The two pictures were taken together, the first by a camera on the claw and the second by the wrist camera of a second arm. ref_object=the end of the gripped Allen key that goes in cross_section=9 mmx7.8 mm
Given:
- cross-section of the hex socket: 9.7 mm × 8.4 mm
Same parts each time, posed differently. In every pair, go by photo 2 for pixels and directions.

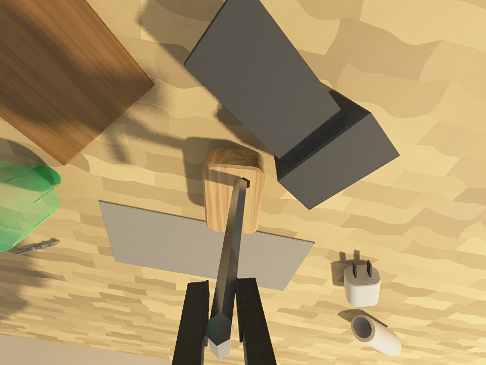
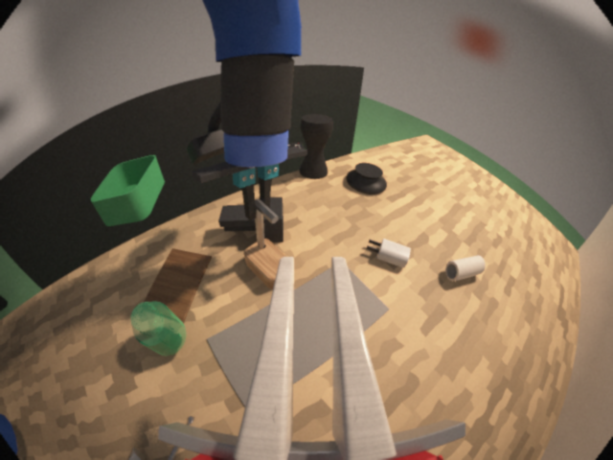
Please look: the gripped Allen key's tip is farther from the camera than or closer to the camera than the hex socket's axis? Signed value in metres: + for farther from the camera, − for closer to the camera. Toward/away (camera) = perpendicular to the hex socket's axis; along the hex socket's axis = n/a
-0.0004
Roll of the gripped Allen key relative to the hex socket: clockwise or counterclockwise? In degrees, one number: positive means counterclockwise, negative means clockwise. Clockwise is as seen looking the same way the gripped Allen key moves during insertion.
0
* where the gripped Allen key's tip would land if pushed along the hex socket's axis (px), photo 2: (261,246)
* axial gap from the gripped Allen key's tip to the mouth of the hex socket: 0.0006 m

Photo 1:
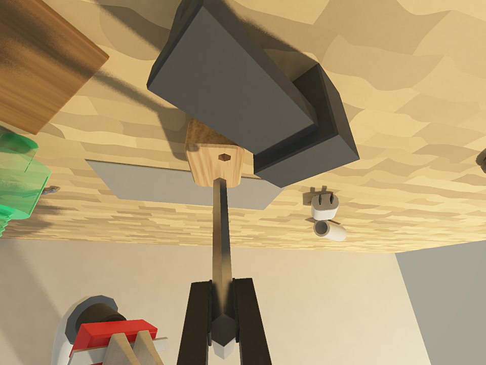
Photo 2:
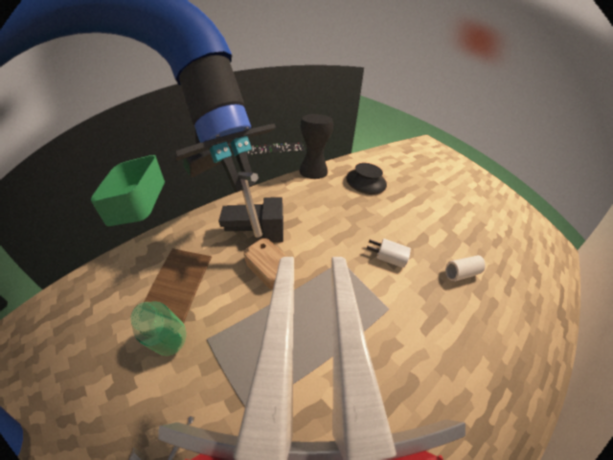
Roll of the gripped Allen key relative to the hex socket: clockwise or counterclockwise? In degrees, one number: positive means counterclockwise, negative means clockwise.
0
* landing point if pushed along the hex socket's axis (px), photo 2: (260,246)
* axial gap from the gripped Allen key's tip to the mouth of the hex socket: 0.0194 m
